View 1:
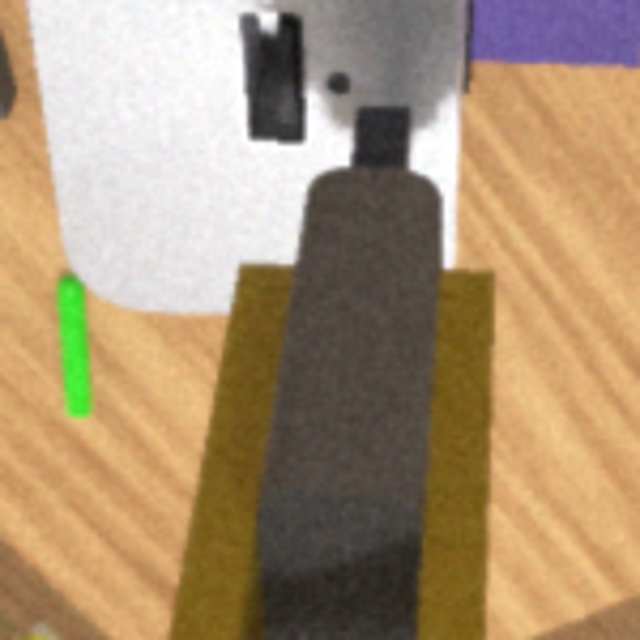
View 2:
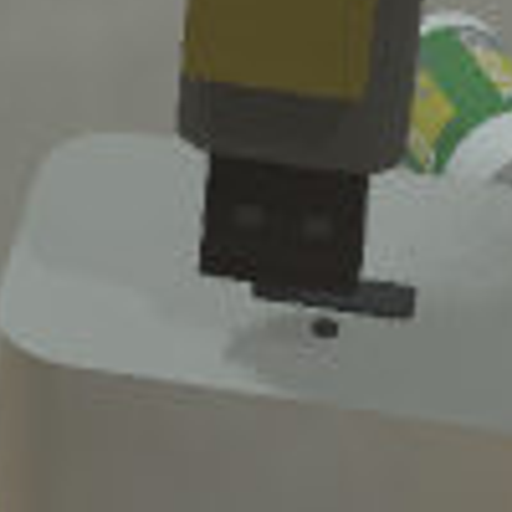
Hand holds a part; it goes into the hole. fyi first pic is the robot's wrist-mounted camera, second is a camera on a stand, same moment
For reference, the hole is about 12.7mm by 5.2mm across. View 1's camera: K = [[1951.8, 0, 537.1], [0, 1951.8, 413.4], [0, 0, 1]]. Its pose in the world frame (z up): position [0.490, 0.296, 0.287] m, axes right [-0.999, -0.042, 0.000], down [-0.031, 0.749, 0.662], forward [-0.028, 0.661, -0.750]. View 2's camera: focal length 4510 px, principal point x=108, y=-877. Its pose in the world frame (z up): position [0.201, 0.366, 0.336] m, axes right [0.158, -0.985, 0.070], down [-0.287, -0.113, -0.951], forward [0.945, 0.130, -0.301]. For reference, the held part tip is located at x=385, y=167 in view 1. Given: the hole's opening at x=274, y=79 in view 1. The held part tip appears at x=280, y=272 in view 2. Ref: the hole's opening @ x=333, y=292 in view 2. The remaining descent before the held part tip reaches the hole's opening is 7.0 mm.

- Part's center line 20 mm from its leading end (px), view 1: x=369, y=319
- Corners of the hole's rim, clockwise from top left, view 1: x=238, y=11, x=302, y=13, x=308, y=144, x=247, y=142
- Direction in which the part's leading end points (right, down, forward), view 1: [0.00, -0.66, 0.75]
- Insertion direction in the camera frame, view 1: [0.00, -0.66, 0.75]
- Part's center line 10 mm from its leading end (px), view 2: x=291, y=155
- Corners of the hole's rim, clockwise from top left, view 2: x=256, y=263, x=418, y=287, x=411, y=322, x=248, y=298
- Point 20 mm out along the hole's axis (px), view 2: x=355, y=63
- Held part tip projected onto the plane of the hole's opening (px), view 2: x=272, y=353
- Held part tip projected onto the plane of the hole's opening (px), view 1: x=390, y=120

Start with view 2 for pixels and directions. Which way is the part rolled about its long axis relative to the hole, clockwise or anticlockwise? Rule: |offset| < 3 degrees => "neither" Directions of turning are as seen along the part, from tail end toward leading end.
neither

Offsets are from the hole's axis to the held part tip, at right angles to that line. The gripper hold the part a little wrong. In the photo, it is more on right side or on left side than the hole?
Left side

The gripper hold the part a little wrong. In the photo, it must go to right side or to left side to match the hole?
Right side

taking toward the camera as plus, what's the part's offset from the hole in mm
+9.4 mm

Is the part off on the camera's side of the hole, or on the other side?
the camera's side

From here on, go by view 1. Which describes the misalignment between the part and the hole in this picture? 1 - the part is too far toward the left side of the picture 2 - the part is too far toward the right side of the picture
2

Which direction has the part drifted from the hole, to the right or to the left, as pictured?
It has drifted to the right.
